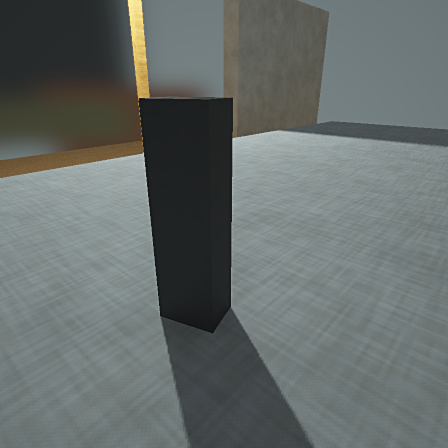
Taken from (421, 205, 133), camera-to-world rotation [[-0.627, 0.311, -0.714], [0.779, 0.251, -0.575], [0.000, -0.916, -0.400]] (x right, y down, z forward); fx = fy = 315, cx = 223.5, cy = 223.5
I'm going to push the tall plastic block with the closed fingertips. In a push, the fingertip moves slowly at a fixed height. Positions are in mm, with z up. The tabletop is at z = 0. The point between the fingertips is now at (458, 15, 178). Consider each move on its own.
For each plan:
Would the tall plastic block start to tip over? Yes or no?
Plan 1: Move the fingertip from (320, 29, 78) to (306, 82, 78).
Yes
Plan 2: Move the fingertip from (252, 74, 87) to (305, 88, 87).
Yes
